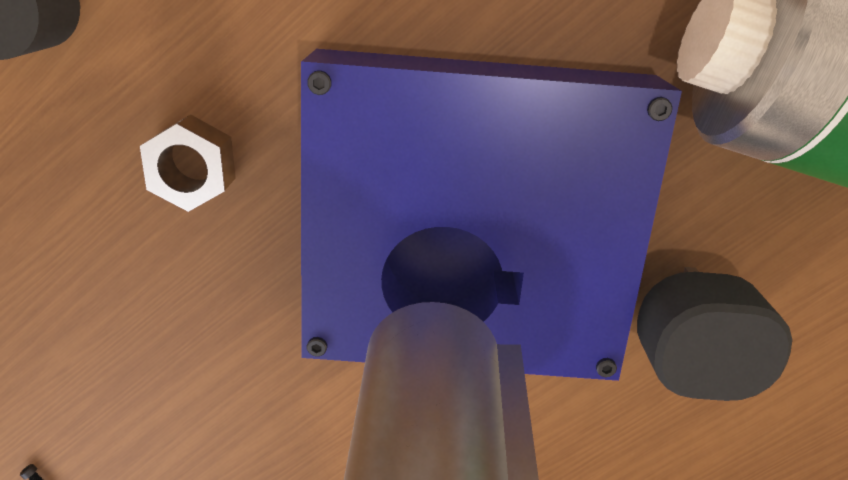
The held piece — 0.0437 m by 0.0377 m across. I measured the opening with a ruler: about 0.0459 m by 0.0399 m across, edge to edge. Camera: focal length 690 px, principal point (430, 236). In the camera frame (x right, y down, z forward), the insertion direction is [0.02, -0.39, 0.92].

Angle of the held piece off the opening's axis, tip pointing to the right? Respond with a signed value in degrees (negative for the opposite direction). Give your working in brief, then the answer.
Tip at (433, 354)
30 mm back along its center line: (429, 429)
If it were straight, that would be at (431, 420)
The difference has a component of 1.7 px to the left
At about 4.01 px/mm, that's 1.7 / 4.01 = 0.4 mm
Its back end leans asin(0.4 / 30) = 1° that way, so its tip points to the right
=> 1

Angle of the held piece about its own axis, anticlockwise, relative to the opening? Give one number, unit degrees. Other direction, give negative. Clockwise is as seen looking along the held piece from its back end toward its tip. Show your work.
Across its tip, its midline runs from (361, 352) to (504, 355)
Matched to the opening, that would run from (361, 348) to (504, 359)
So it's rolled about 4° anticlockwise
=> 4

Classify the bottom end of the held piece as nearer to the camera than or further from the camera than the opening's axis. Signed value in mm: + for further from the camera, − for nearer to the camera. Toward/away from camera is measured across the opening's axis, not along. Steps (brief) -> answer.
Tip at (433, 354), opening at (442, 283)
Gap along the axis ≈ 31.0 mm
Pushed straight in, it lands at (434, 302)
Its miss has a component of 19.4 px further from the camera
Scale that way ≈ 2.7 px/mm
Offset = 19.4 / 2.7 = 7.2 mm
=> 7.2

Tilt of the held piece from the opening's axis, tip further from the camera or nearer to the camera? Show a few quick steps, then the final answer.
If it were straight, the held piece would be seen about 33° from end-on
It's seen about 38° from end-on
Its back end leans 38 - 33 = 5° further from the camera, so its tip points nearer to the camera
=> nearer

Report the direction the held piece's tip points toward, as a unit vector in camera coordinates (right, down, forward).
[0.03, -0.48, 0.88]

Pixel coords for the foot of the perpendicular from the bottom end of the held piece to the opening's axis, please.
(442, 332)
